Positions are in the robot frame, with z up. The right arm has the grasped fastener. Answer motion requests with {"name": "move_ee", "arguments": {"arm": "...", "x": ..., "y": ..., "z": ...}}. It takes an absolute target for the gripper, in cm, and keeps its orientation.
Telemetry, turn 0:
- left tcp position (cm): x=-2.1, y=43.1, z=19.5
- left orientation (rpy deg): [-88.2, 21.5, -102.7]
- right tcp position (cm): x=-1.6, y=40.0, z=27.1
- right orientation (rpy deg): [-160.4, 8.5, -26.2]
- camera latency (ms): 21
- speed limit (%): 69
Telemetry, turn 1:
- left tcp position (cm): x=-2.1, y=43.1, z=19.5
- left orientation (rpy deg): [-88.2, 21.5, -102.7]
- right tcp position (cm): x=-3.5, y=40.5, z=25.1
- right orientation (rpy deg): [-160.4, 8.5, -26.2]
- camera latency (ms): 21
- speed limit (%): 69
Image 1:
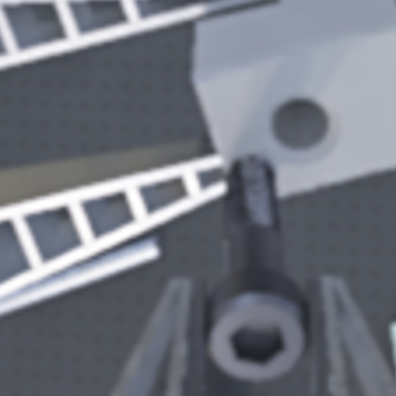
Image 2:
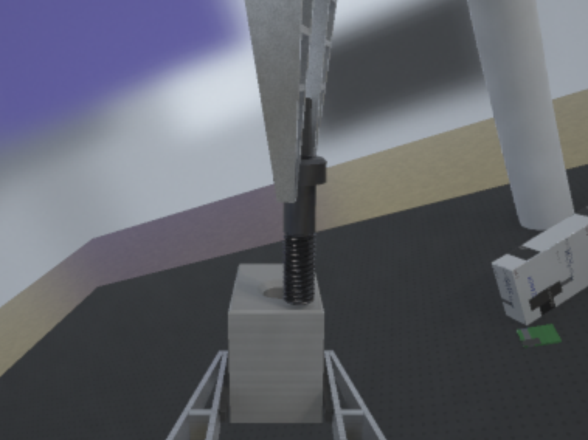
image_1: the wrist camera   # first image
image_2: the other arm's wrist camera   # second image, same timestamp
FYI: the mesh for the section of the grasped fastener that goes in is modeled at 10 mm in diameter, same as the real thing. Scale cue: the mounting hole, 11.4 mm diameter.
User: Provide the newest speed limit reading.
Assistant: 69%

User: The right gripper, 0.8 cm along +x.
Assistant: {"name": "move_ee", "arguments": {"arm": "right", "x": -2.7, "y": 40.5, "z": 25.1}}
